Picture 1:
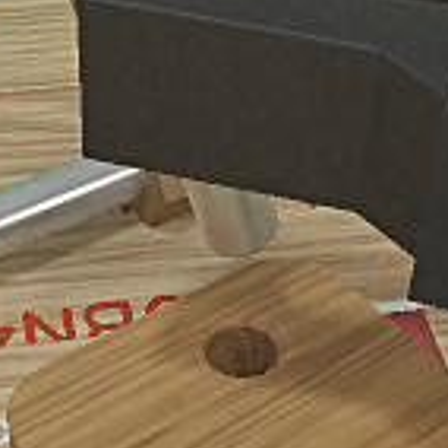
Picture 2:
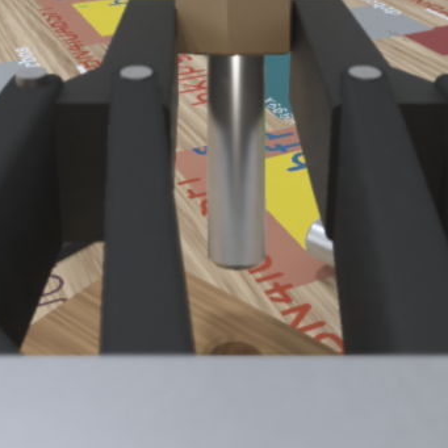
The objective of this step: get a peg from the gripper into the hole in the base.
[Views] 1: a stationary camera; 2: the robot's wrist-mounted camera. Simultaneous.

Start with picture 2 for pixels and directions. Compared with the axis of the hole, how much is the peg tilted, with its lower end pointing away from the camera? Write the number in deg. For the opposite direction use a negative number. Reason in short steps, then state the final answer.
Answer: If it were straight, the peg would be seen about 54° from end-on
It's seen about 72° from end-on
Its upper end leans 72 - 54 = 18° away from the camera, so its lower end points toward the camera
So: -18
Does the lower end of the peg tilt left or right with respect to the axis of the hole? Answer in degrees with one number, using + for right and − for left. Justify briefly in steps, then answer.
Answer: Lower end at (236, 263)
50 mm back along its center line: (235, 8)
If it were straight, that would be at (241, 23)
The difference has a component of 6.3 px left
At about 5.34 px/mm, that's 6.3 / 5.34 = 1.2 mm
Its upper end leans asin(1.2 / 50) = 1° that way, so its lower end points right
So: 1
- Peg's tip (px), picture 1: (244, 239)
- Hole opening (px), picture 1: (241, 346)
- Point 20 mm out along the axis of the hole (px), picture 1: (248, 250)
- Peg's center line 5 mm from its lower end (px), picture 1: (235, 212)
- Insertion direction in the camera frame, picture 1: [-0.01, 0.66, 0.75]
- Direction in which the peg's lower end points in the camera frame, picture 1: [0.30, 0.68, 0.67]
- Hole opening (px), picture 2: (236, 357)
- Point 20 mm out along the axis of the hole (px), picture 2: (237, 275)
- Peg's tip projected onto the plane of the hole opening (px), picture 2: (235, 355)
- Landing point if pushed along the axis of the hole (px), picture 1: (236, 346)
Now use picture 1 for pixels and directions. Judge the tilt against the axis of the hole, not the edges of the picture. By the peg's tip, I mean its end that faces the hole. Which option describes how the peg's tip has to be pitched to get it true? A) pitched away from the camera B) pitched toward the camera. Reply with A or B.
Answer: A
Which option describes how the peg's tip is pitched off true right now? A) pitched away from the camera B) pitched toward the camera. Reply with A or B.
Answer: B
